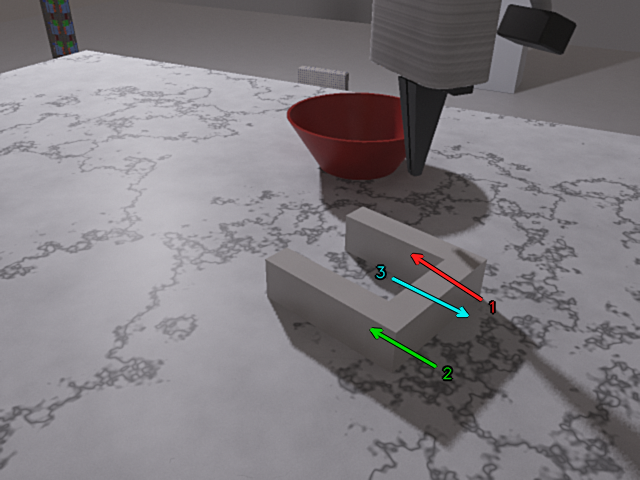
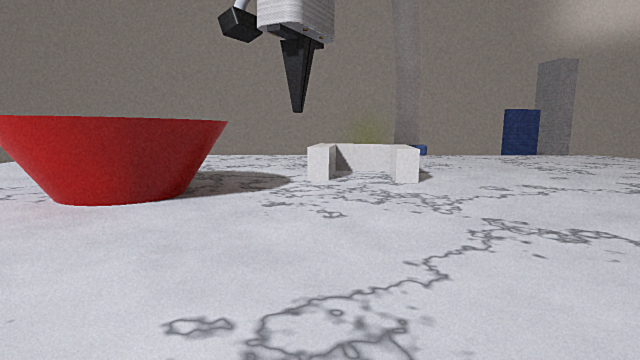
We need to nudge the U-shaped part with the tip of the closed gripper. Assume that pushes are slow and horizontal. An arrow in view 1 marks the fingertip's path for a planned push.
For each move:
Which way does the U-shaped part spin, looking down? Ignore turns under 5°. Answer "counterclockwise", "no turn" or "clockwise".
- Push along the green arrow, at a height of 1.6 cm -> clockwise
